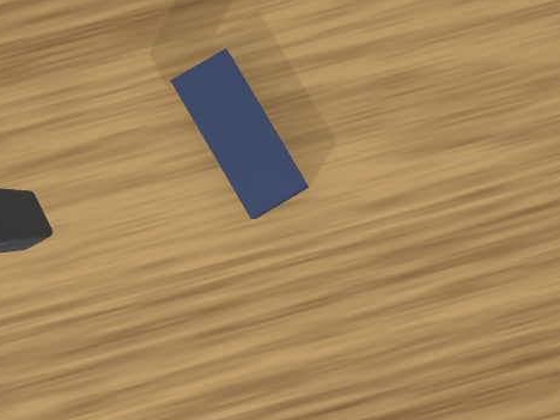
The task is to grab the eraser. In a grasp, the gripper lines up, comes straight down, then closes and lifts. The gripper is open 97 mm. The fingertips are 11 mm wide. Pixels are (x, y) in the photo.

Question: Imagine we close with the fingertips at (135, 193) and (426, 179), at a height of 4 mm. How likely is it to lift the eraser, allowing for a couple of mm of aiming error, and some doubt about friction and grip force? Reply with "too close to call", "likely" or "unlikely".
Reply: too close to call
